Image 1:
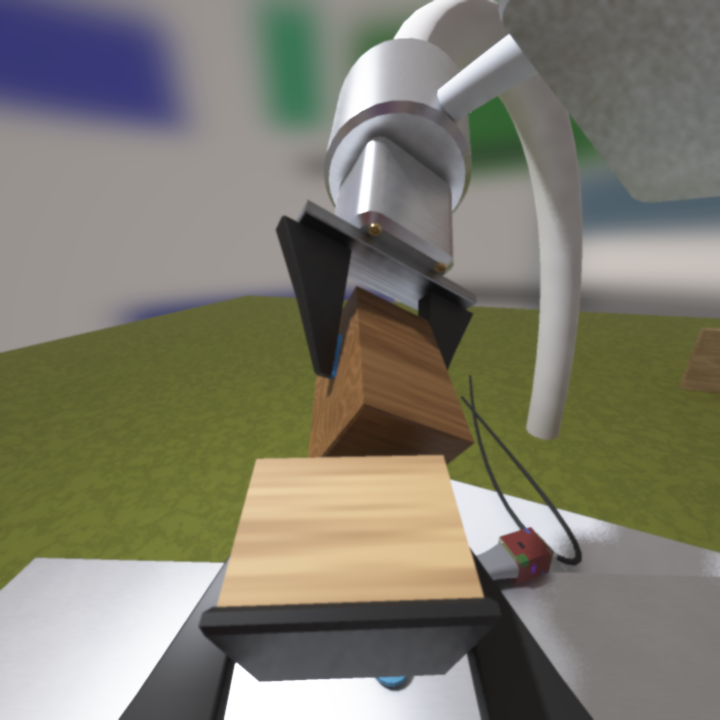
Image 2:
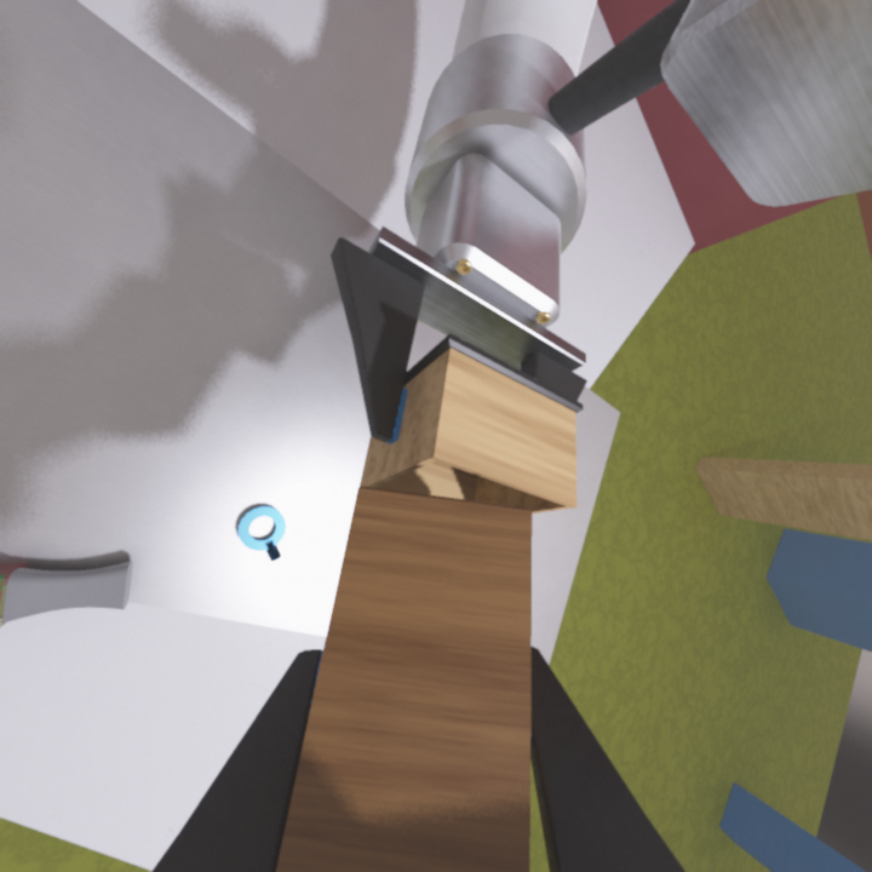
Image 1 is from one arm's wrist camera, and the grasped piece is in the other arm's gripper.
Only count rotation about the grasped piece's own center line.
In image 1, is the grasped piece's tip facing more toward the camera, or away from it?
toward
